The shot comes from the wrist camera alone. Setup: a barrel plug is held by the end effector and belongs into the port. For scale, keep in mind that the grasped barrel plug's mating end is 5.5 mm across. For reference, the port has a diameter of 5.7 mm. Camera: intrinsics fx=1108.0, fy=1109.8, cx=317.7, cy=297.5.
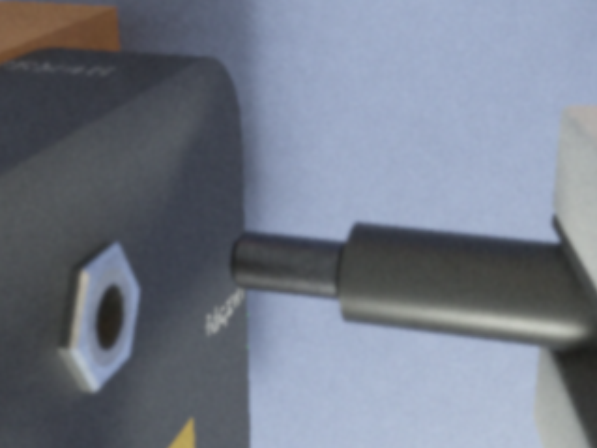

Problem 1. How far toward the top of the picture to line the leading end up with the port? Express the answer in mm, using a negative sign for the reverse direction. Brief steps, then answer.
Leading end at (237, 258), port at (109, 317)
Gap along the axis ≈ 6.5 mm
Pushed straight in, it lands at (171, 251)
Its miss has a component of 72.8 px toward the top of the picture
Scale that way ≈ 11.32 px/mm
Offset = 72.8 / 11.32 = 6.4 mm
Answer: -6.4
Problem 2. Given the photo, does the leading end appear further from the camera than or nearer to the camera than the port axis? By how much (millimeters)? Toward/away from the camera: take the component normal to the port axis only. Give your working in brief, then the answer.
Leading end at (237, 258), port at (109, 317)
Gap along the axis ≈ 6.5 mm
Pushed straight in, it lands at (171, 251)
Its miss has a component of 53.2 px further from the camera
Scale that way ≈ 4.55 px/mm
Offset = 53.2 / 4.55 = 11.7 mm
Answer: Further, 11.7 mm
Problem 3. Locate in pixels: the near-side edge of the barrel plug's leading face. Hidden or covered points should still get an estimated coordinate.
(230, 257)
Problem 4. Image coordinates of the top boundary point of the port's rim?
(114, 283)
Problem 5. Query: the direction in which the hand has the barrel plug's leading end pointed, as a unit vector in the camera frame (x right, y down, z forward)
[-0.96, -0.12, 0.26]
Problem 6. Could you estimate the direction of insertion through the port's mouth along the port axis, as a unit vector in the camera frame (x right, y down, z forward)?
[-0.96, -0.11, 0.25]
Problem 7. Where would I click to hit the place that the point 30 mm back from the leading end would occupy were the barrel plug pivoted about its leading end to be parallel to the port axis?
(568, 296)
